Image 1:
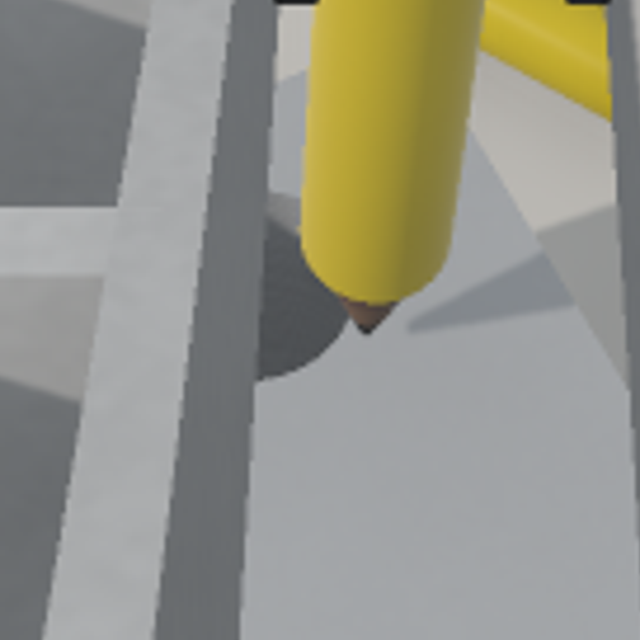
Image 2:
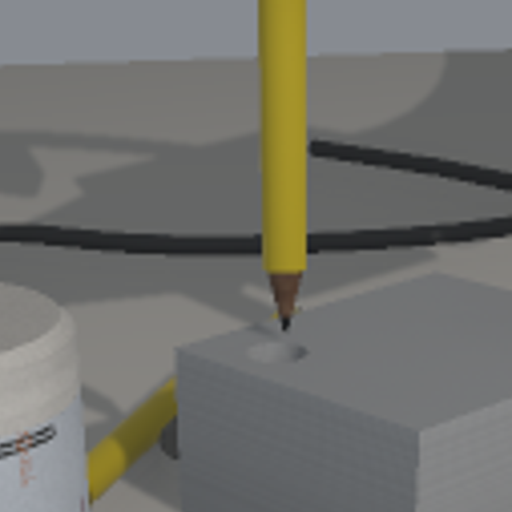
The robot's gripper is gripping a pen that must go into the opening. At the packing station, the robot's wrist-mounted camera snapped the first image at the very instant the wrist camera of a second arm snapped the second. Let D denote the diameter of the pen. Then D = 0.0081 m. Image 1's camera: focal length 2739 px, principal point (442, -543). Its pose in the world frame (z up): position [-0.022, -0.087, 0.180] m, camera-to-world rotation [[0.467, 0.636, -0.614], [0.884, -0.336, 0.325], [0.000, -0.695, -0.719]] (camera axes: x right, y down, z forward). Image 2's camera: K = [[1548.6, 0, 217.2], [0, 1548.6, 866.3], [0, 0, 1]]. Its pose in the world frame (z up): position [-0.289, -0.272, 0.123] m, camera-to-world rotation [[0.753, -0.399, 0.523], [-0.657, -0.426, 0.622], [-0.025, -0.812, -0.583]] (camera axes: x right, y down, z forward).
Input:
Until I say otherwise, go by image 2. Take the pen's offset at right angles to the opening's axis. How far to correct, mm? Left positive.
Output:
1.8 mm
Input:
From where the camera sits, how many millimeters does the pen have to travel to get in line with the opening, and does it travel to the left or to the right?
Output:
1.8 mm, to the left
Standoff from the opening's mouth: 1.7 mm
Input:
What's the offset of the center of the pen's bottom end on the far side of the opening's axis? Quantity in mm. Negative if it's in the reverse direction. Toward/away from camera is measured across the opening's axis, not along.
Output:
+7.2
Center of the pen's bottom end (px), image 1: (366, 328)
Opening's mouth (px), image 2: (276, 352)
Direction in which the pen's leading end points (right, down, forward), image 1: [-0.07, 0.69, 0.72]
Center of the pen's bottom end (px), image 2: (285, 331)
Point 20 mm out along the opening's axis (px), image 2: (275, 239)
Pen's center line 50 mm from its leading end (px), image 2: (282, 28)
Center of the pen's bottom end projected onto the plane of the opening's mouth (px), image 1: (366, 342)
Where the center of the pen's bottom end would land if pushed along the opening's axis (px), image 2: (285, 340)
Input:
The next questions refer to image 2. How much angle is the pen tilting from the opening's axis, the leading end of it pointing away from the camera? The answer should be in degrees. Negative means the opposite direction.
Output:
-4
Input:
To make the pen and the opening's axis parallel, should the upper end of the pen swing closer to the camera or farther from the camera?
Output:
Closer
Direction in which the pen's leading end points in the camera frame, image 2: [0.04, 0.85, 0.53]
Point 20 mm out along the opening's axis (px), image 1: (236, 101)
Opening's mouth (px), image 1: (255, 283)
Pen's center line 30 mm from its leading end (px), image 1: (394, 43)
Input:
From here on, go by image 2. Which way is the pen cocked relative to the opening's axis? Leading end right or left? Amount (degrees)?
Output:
Right, 1°
